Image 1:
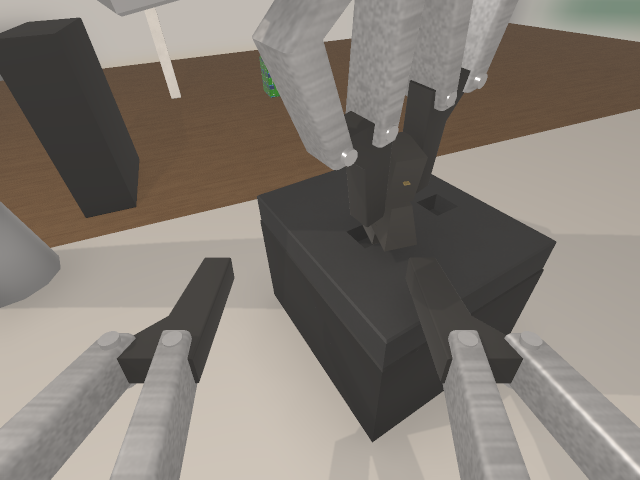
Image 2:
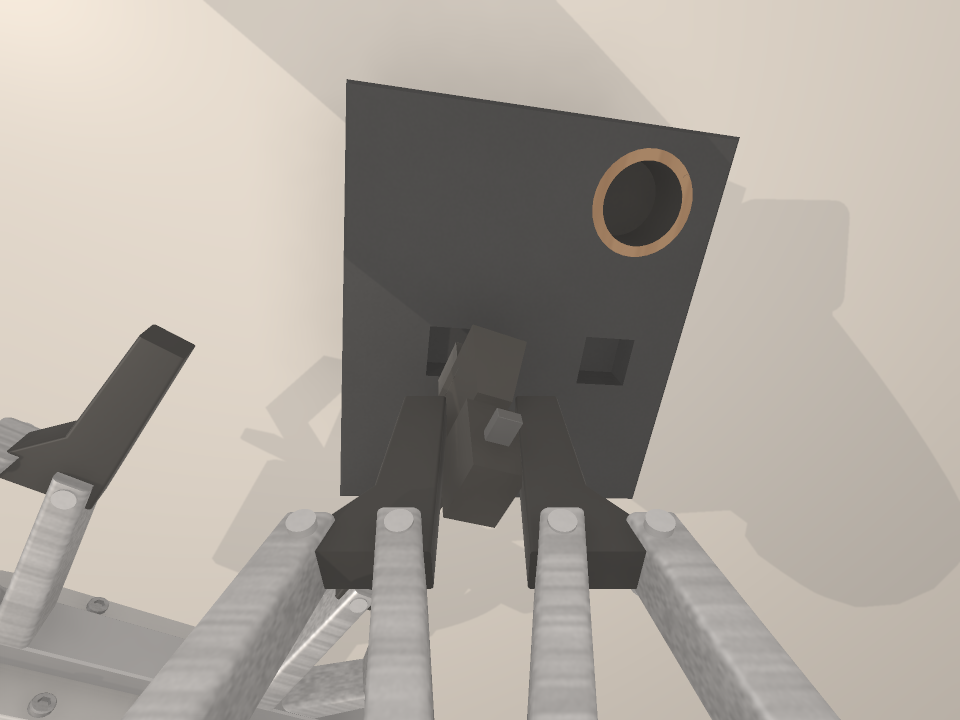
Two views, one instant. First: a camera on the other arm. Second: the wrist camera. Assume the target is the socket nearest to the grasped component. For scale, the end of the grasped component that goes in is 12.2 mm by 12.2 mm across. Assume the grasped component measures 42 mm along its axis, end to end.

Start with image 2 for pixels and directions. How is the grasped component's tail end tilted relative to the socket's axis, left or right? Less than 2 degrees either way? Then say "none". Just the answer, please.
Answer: left

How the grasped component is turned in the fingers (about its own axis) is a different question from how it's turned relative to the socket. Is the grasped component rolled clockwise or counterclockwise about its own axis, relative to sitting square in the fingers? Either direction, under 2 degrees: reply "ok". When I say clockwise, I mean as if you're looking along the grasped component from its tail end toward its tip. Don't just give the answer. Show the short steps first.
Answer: Across its tip, its midline runs from (447, 360) to (490, 373)
Square in the fingers, that would run from (446, 368) to (492, 365)
So it's rolled about 23° clockwise
=> clockwise

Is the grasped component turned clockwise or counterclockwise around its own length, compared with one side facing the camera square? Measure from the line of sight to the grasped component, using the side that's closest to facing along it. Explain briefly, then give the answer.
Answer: Across its tip, its midline runs from (447, 360) to (490, 373)
Square to the camera, that would run from (446, 369) to (492, 364)
So it's rolled about 28° clockwise
=> clockwise

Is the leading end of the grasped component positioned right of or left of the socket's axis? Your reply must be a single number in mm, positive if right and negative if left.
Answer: 2.7

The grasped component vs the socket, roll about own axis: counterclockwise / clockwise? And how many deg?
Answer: 15 degrees clockwise

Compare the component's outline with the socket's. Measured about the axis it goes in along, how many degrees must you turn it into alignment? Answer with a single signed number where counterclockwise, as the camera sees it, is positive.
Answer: +15 degrees

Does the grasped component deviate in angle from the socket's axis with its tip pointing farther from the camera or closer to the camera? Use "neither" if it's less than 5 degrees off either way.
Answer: closer

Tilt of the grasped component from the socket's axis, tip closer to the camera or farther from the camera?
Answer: closer

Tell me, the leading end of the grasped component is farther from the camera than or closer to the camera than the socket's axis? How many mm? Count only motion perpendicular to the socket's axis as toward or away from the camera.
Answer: 4.0 mm farther

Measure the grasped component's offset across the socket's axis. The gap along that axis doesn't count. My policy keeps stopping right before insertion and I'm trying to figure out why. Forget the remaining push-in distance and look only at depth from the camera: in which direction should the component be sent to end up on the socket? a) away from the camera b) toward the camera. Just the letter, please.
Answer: b

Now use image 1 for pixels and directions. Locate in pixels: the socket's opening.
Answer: (368, 234)

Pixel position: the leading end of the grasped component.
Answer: (380, 231)

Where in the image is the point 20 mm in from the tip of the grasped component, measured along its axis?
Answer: (389, 196)

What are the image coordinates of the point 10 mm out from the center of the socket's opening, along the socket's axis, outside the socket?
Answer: (369, 214)

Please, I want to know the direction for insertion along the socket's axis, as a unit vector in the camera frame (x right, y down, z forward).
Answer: [0.04, 0.77, 0.64]

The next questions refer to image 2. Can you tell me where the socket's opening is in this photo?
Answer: (454, 353)

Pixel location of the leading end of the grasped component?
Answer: (469, 366)

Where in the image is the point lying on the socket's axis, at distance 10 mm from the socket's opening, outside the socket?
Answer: (458, 369)

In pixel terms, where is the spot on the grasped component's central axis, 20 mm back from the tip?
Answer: (475, 419)

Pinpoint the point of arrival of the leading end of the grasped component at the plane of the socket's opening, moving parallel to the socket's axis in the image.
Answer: (468, 364)

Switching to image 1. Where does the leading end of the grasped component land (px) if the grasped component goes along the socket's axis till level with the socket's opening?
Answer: (379, 234)
